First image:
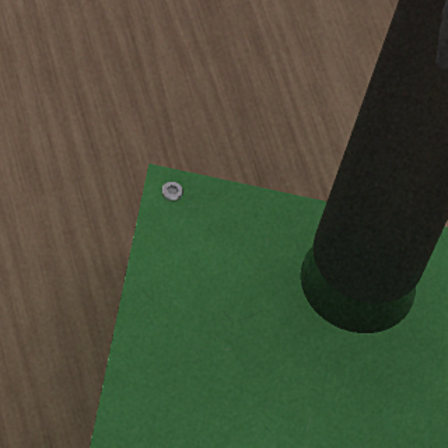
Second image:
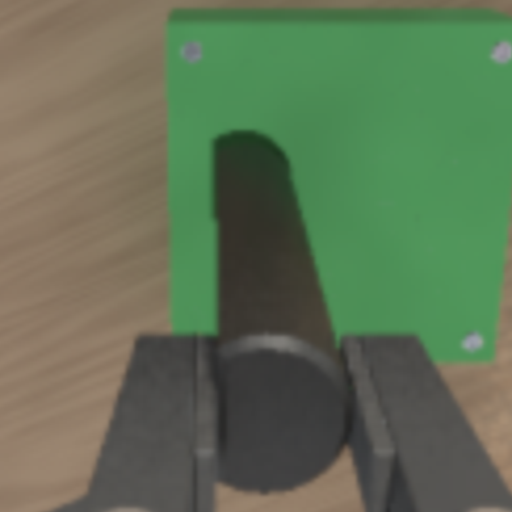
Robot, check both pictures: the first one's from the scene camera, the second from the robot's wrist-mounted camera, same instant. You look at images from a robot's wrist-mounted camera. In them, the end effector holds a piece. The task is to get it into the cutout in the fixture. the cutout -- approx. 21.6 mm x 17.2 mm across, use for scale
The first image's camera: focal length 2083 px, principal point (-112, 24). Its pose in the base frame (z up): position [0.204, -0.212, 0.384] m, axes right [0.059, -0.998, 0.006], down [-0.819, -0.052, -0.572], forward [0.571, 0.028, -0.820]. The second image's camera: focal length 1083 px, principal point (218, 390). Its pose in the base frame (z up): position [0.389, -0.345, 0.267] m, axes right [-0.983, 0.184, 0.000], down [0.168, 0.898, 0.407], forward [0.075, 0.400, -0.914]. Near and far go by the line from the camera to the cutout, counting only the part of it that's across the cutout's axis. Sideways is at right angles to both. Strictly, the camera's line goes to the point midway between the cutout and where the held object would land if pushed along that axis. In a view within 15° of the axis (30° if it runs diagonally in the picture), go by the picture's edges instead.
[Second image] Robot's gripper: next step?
It's lined up and straight, so guide it straight in.
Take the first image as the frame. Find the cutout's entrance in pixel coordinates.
(358, 281)
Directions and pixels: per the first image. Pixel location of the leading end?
(367, 256)
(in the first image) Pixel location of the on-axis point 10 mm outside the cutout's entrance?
(368, 256)
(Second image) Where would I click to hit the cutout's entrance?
(242, 179)
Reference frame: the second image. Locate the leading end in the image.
(244, 192)
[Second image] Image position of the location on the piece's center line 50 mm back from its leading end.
(251, 264)
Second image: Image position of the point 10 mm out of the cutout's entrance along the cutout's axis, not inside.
(243, 191)
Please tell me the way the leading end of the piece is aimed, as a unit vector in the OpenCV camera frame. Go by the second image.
[0.00, -0.41, 0.91]
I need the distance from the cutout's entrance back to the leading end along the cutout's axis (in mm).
10.2 mm
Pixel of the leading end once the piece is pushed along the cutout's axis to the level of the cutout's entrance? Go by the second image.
(243, 180)
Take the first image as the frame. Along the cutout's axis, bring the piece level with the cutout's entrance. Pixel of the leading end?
(356, 282)
